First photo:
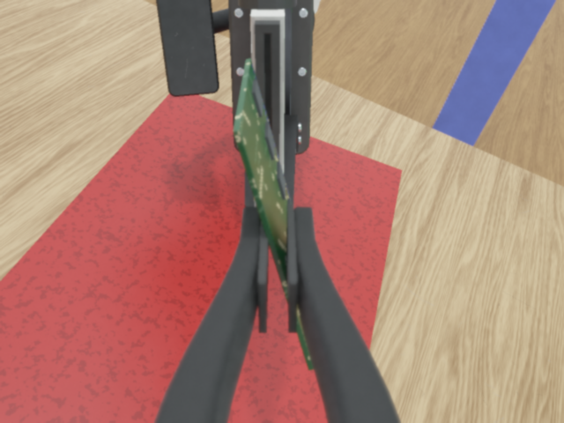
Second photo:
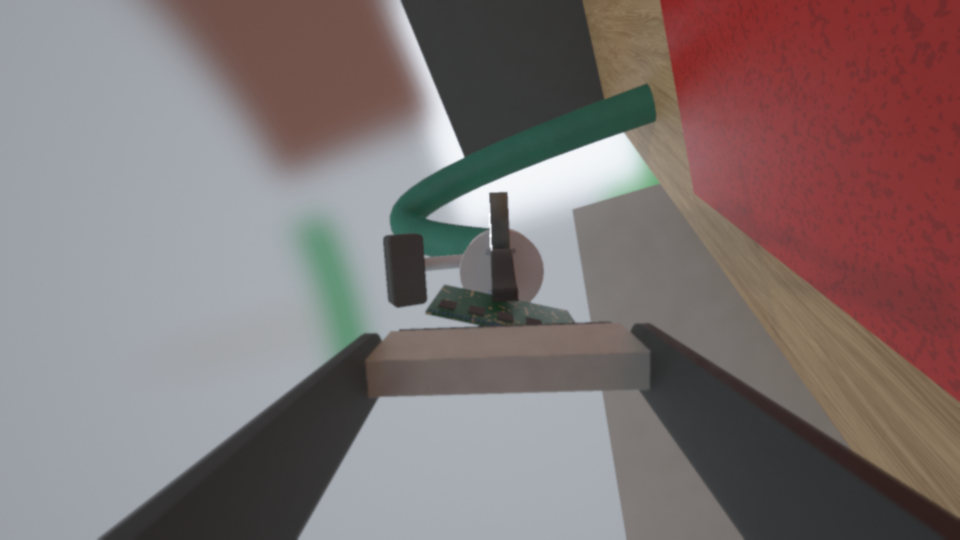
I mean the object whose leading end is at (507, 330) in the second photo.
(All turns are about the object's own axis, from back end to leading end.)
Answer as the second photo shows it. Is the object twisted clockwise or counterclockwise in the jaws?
clockwise
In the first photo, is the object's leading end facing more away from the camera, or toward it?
away
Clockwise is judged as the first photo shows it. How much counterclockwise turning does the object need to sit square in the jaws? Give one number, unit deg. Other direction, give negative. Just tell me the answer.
-15
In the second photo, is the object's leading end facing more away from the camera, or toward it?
toward
